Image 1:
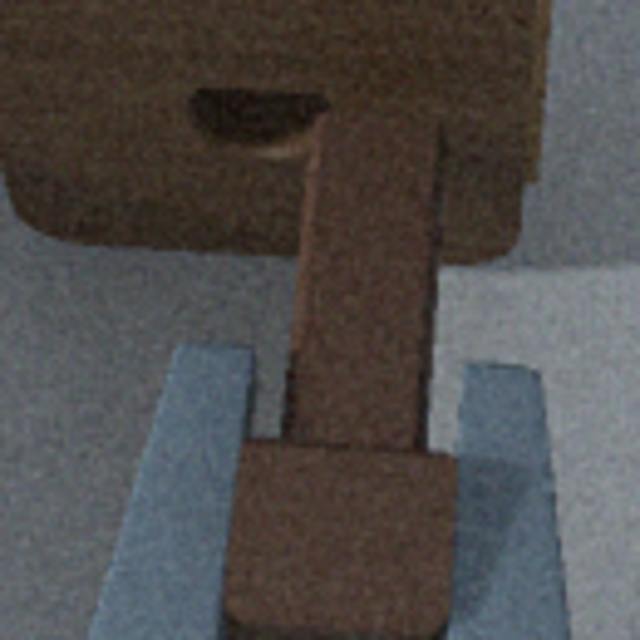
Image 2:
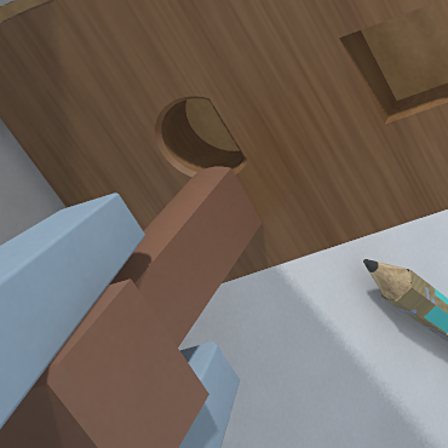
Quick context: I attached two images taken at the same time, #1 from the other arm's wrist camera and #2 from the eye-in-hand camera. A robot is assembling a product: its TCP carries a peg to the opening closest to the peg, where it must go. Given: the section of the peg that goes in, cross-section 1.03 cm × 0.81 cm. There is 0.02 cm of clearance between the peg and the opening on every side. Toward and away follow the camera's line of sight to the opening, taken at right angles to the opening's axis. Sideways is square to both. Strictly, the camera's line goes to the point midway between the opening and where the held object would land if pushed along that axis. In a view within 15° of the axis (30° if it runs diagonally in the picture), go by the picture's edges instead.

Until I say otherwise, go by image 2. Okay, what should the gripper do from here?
Twist the peg 2° anticlockwise, as seen from its rear end. Move the peg 7.1 mm to the left and 5.5 mm toward the viewer. Then push it straight in.
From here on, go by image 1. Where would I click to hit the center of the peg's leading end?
(380, 138)
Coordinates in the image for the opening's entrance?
(263, 117)
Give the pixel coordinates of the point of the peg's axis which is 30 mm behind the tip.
(347, 509)
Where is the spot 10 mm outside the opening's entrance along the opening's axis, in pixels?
(249, 233)
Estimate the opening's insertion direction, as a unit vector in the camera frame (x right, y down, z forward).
[0.07, -0.85, 0.52]
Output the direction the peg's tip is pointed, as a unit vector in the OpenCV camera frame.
[0.07, -0.85, 0.52]
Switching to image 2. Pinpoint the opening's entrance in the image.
(203, 139)
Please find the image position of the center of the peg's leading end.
(226, 201)
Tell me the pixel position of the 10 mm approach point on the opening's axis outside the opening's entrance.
(165, 179)
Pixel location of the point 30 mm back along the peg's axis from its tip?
(98, 365)
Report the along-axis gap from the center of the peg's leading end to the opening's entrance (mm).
0.2 mm
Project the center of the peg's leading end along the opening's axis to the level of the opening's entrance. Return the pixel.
(227, 201)
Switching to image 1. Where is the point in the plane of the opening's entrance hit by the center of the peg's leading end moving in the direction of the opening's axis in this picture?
(380, 136)
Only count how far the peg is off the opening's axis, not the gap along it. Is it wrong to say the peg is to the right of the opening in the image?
No
